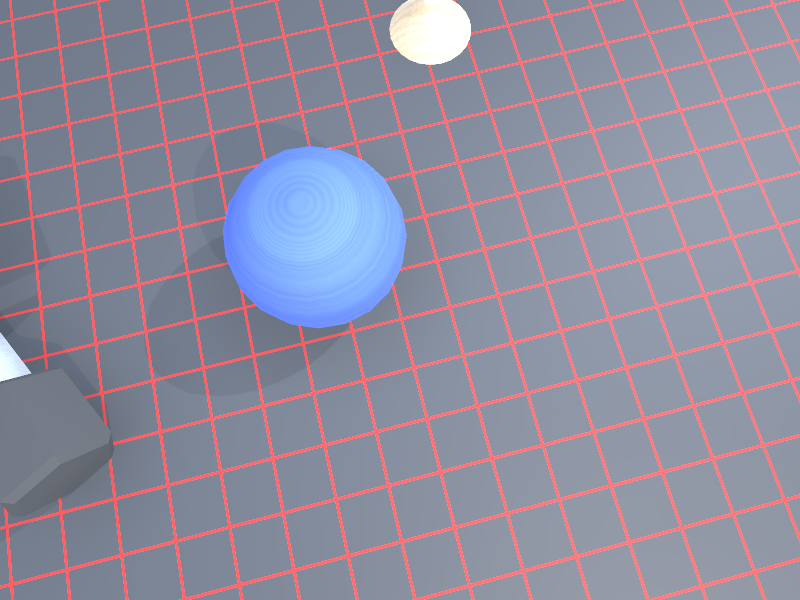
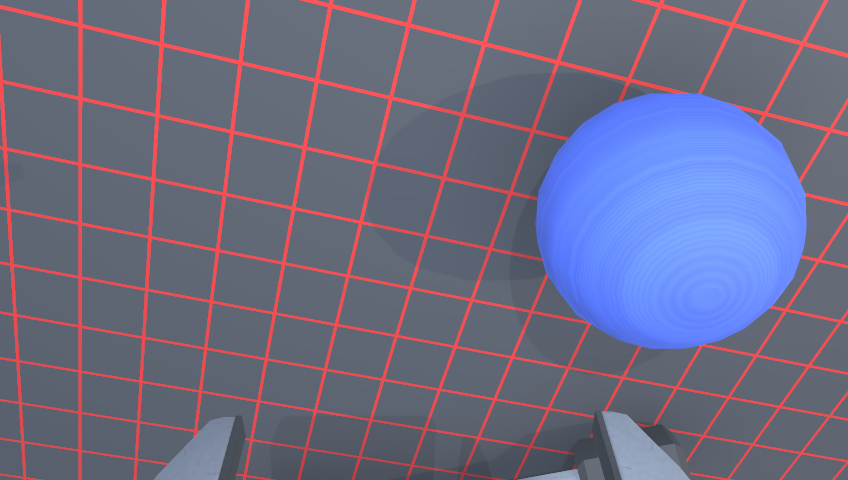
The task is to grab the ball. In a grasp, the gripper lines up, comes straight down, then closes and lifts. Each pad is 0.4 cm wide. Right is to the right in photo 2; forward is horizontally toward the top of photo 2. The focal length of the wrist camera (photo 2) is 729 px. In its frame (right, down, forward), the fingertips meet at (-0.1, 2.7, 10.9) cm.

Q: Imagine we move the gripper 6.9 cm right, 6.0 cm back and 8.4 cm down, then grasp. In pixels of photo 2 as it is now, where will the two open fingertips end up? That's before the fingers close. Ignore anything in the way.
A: (564, 351) and (741, 348)

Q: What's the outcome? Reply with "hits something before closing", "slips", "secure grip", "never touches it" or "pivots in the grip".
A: never touches it

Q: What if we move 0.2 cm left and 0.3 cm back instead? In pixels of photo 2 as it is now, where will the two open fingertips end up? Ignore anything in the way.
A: (233, 439) and (576, 434)

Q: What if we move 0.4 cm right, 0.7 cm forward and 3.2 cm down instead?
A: (295, 263) and (583, 259)
